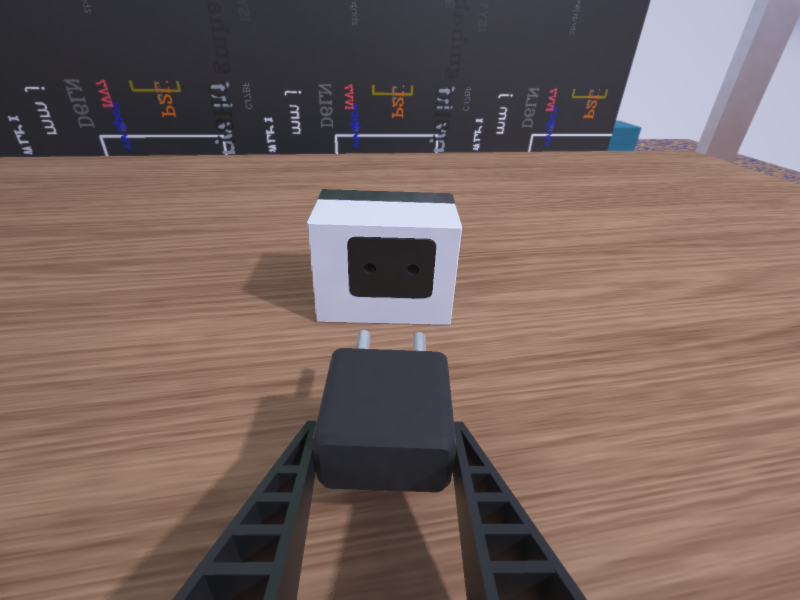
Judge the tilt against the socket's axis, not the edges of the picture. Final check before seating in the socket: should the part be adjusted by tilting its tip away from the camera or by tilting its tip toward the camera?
It should be adjusted by tilting its tip 2° away from the camera.

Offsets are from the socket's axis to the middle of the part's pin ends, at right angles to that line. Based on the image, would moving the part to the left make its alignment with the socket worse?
No

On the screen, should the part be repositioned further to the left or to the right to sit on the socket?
It should be repositioned further to the left.

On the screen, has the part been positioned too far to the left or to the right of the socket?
It has been positioned too far to the right.
